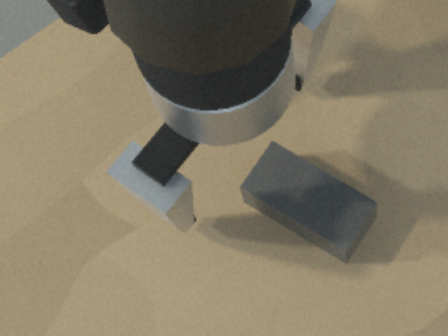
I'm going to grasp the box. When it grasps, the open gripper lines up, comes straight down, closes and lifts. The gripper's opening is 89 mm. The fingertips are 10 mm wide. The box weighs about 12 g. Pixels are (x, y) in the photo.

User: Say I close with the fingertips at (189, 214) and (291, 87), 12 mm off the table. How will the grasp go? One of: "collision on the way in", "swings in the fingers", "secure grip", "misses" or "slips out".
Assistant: misses
